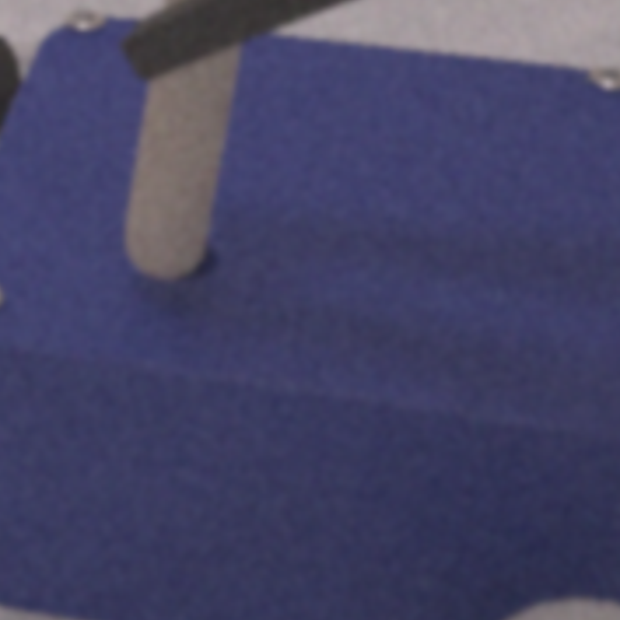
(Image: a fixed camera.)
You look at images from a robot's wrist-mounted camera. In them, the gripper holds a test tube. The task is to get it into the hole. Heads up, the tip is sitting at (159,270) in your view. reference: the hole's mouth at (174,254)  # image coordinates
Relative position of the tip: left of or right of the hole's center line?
Left
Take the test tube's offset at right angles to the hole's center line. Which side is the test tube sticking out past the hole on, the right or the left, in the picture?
left
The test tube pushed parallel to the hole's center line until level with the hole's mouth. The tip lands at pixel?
(158,290)
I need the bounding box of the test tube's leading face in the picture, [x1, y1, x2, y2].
[141, 259, 177, 281]
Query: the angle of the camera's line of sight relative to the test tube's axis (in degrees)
55 deg
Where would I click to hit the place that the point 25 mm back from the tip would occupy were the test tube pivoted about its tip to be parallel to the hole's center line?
(169,64)
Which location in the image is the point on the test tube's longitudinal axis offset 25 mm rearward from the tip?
(193,71)
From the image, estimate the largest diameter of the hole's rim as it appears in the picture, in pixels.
86 px
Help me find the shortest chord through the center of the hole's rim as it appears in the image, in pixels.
47 px
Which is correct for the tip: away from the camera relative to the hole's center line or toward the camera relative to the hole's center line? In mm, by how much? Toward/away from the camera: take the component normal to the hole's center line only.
Toward, 7 mm
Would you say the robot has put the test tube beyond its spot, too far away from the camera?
No
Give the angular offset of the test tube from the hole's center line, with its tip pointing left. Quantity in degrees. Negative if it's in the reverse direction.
6
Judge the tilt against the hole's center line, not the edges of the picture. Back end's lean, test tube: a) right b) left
a
